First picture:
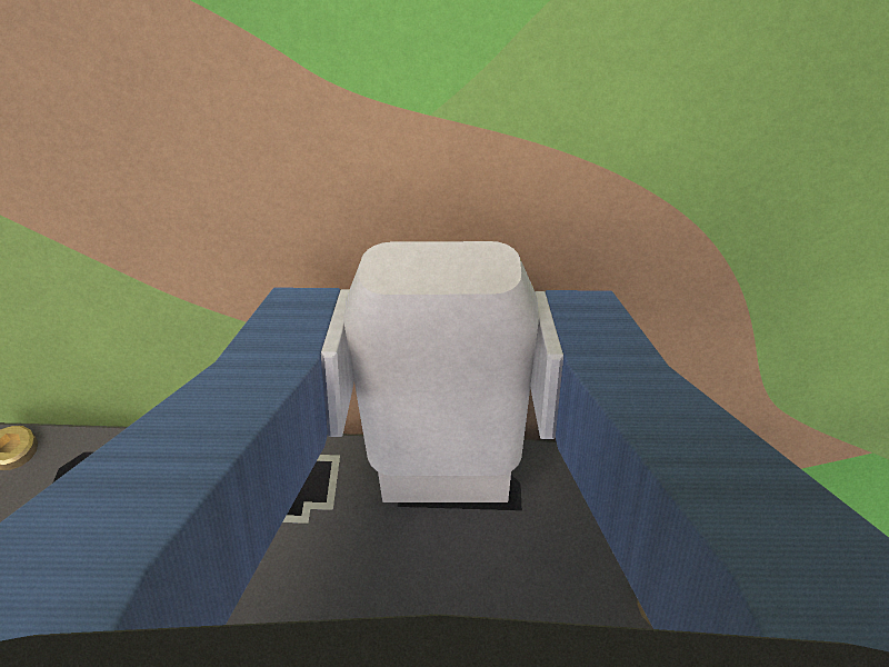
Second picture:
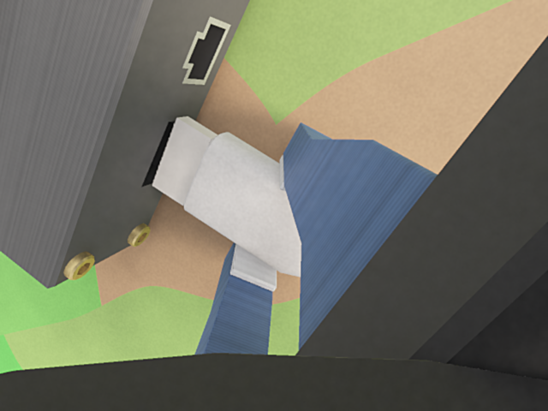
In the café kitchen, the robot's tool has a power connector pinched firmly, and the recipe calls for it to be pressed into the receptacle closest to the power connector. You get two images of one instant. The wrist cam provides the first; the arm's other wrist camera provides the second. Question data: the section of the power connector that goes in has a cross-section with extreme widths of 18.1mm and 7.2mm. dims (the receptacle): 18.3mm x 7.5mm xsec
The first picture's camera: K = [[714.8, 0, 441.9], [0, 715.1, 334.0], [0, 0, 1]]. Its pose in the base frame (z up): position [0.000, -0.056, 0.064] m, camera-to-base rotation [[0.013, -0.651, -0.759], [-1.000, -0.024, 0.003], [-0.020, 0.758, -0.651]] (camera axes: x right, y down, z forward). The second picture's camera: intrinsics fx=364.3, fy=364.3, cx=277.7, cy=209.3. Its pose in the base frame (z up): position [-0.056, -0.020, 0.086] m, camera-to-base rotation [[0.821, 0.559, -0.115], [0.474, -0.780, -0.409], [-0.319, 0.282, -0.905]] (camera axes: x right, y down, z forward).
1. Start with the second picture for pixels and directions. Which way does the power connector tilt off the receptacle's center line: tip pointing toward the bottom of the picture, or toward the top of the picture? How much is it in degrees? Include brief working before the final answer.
Tip at (172, 150)
30 mm back along its center line: (278, 217)
If it were straight, that would be at (274, 222)
The difference has a component of 6.3 px toward the top of the picture
At about 4.36 px/mm, that's 6.3 / 4.36 = 1.4 mm
Its tail end leans asin(1.4 / 30) = 3° that way, so its tip points toward the bottom of the picture
=> down, 3°

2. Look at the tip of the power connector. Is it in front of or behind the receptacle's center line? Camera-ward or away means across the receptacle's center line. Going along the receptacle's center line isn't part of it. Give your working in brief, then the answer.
The second picture: tip at (172, 150), receptacle at (163, 153)
The first picture: tip at (445, 481), receptacle at (459, 485)
Let g be the gap along the axis, d the offset away from the second picture's camera, and s the offset downward in the second picture
s ≈ -1.9 mm
In the second picture it looks 1.1 mm out along the axis: 0.9 g + 0.43 d = 1.1
In the first picture it looks 0.4 mm out along the axis: 0.48 g + 0.81 d - 0.33 s = 0.4
Solving: g = 1.9 mm, d = -1.4 mm
=> in front

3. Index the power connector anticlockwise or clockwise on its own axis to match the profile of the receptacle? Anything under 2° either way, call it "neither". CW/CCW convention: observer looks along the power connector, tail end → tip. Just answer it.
neither

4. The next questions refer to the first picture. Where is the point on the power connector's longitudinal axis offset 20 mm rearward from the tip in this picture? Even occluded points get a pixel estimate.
(443, 400)

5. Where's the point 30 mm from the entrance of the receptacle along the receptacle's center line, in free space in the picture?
(471, 361)

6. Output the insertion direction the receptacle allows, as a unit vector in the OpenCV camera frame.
[-0.03, 0.65, 0.76]

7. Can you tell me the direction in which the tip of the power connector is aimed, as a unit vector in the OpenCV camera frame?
[0.02, 0.67, 0.75]

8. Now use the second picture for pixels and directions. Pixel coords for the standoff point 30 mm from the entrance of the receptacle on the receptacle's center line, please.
(264, 225)

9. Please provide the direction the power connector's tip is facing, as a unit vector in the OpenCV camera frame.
[-0.84, -0.53, 0.11]

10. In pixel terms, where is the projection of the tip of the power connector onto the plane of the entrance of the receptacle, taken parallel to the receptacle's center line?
(166, 146)

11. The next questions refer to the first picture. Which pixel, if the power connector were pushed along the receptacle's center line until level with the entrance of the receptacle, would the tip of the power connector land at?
(445, 487)

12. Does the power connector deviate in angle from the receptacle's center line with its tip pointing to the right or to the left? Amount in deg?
right, 3°

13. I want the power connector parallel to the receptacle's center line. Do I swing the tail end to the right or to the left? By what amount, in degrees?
right, 3°
